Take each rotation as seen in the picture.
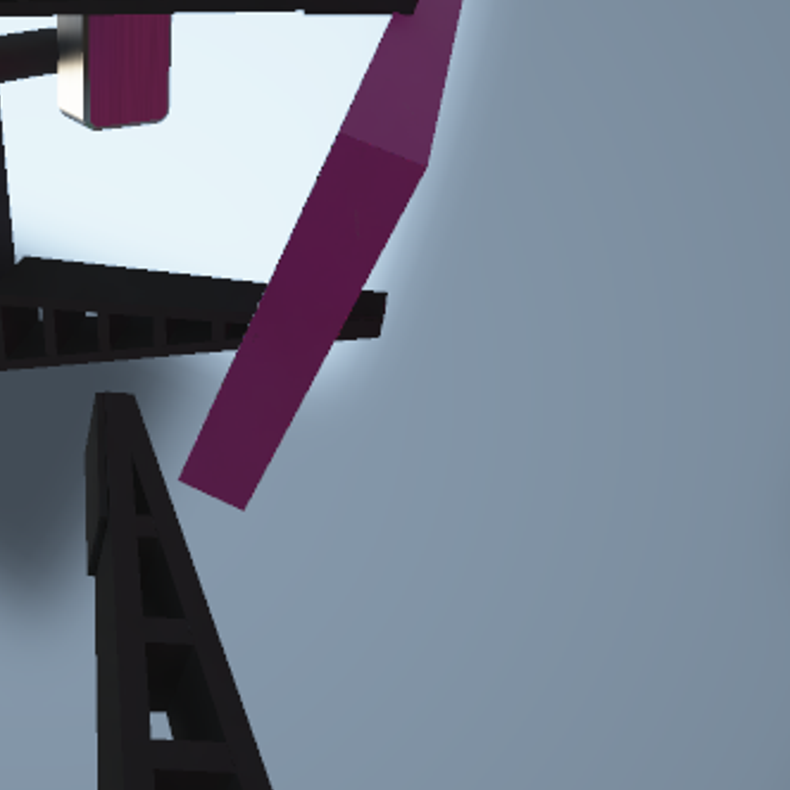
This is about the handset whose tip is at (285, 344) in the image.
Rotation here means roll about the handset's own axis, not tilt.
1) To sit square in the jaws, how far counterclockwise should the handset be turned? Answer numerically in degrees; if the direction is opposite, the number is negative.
20
